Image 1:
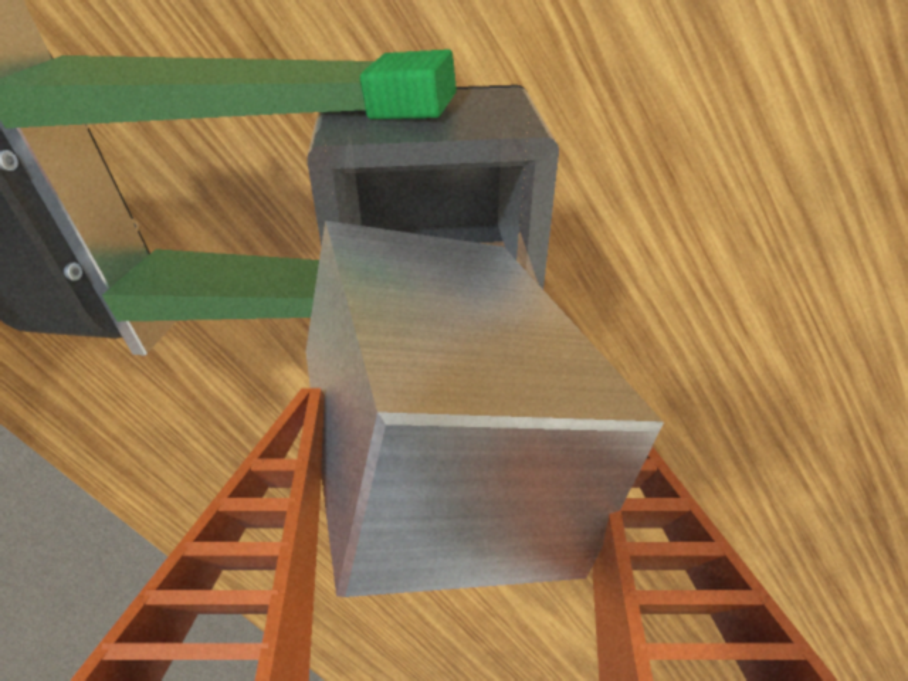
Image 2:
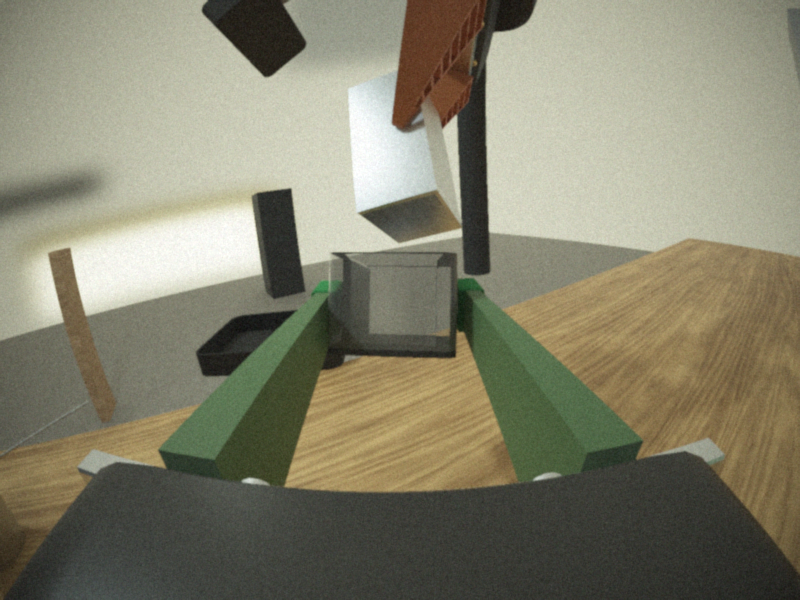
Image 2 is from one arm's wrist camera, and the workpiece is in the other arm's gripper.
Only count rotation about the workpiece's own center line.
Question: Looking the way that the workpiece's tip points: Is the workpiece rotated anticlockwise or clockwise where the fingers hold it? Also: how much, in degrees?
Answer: Clockwise, 14.4 degrees

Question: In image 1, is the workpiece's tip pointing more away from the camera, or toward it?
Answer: Away

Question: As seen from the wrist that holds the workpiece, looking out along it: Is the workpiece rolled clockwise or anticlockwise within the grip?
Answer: Clockwise
